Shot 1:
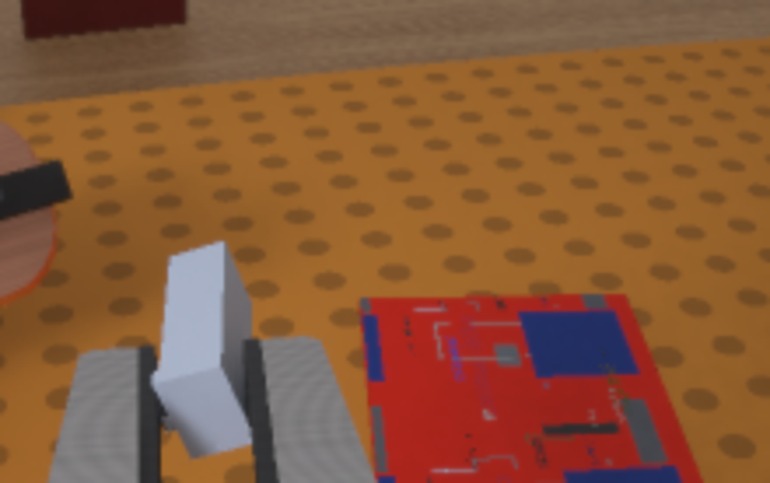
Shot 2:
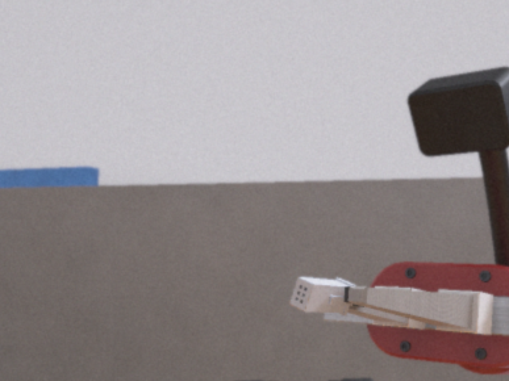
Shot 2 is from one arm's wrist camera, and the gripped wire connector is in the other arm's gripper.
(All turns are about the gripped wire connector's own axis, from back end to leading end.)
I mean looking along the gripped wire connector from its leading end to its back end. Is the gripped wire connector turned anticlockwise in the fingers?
no
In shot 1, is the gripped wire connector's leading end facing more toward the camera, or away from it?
away
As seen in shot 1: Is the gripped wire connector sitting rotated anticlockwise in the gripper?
yes
